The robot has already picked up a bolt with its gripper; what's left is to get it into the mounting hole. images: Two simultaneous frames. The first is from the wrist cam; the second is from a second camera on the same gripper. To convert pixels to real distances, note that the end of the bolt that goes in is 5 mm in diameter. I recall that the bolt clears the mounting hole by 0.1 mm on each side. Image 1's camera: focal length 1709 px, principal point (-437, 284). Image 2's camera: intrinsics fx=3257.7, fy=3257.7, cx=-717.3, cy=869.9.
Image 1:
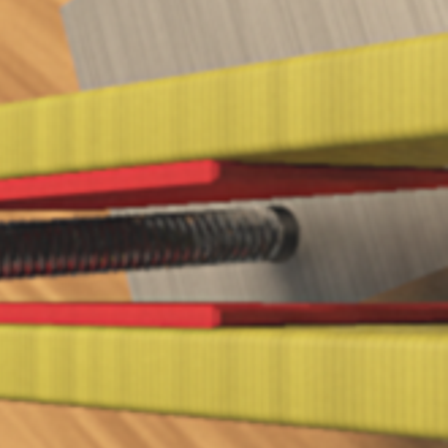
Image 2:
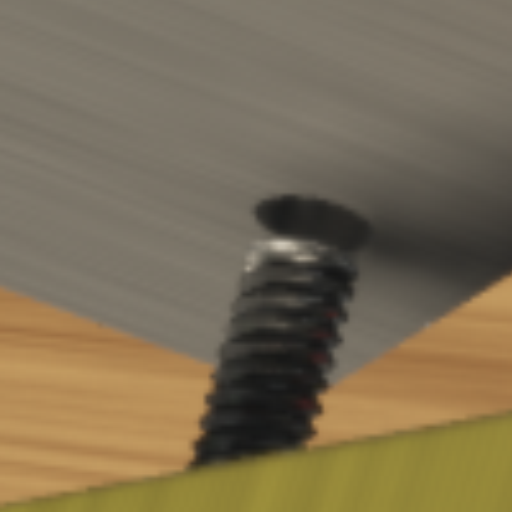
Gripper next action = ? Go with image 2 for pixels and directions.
It's lined up and straight, so slide it straight in.
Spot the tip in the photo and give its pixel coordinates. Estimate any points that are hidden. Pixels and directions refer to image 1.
(261, 234)
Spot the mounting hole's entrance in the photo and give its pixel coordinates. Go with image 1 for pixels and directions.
(276, 234)
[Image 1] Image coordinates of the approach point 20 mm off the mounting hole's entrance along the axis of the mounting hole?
(92, 236)
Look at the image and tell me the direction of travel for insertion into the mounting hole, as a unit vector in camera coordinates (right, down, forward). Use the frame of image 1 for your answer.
[0.92, -0.02, 0.39]
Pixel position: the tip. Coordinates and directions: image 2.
(303, 259)
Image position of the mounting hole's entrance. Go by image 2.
(314, 223)
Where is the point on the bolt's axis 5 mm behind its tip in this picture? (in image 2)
(274, 366)
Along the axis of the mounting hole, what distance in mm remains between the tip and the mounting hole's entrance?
1.7 mm
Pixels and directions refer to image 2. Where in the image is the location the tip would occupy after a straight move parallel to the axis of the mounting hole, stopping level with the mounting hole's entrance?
(314, 223)
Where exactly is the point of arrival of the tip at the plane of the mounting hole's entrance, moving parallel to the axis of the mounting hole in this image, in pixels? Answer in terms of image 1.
(276, 234)
